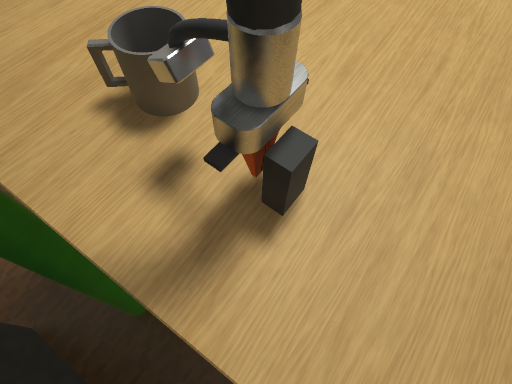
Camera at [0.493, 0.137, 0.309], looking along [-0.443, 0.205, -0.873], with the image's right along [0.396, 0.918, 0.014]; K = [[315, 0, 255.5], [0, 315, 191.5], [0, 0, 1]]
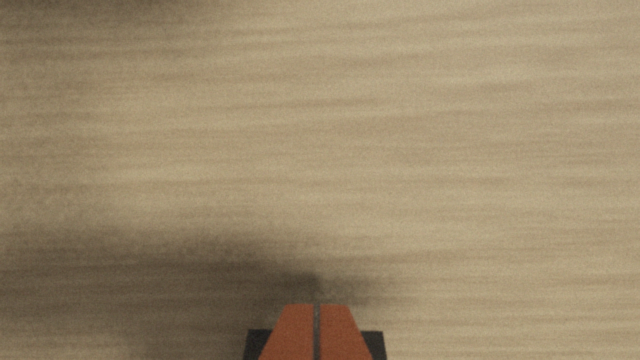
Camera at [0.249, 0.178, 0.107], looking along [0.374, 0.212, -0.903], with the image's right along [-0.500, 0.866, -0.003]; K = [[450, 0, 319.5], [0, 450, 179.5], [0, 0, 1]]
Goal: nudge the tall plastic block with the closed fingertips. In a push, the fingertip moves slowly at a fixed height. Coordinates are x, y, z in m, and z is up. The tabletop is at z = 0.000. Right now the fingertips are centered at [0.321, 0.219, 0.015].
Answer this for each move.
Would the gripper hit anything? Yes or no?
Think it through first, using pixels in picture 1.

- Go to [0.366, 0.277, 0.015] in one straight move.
Path of the gripper's tip: [258, 171] to [324, 186]
Height above the table: 0.015 m to 0.015 m
After 0.012 m, a finger hits the tall plastic block at [279, 139].
Answer: Yes
